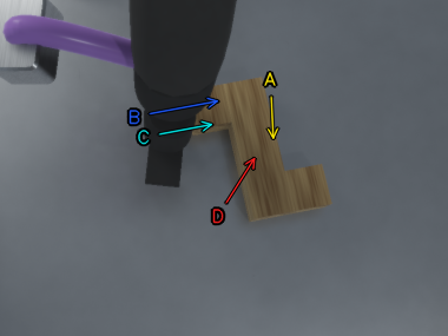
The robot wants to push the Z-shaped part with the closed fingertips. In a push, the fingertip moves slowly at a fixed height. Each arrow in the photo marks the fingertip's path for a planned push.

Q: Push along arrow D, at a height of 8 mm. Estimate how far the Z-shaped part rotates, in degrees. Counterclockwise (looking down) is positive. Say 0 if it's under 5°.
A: 12
